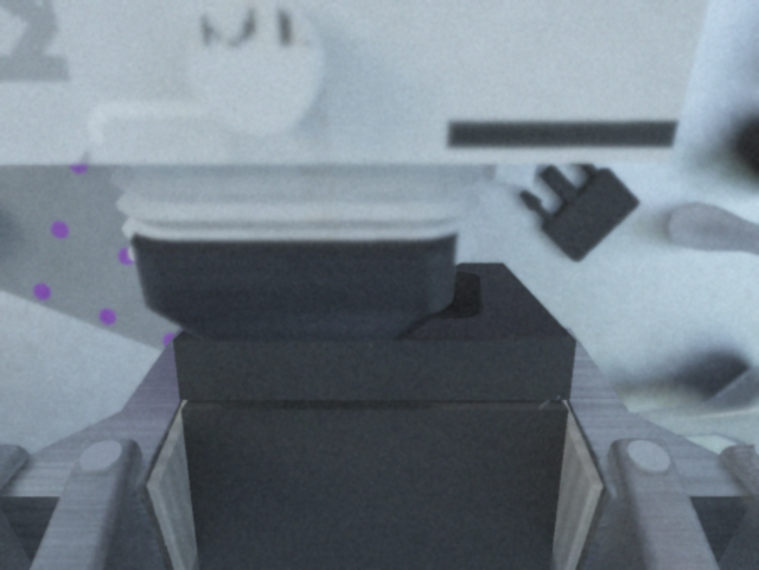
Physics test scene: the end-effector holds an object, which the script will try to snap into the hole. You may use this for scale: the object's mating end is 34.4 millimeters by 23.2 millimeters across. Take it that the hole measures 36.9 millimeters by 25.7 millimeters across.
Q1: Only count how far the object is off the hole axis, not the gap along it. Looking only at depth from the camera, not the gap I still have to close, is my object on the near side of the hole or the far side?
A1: It's on the near side.
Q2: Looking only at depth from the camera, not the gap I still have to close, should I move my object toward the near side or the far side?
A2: Toward the far side.
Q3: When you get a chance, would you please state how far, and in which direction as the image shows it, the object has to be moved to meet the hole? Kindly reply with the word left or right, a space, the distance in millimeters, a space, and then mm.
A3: right 8 mm
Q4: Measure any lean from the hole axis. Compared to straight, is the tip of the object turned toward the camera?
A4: No
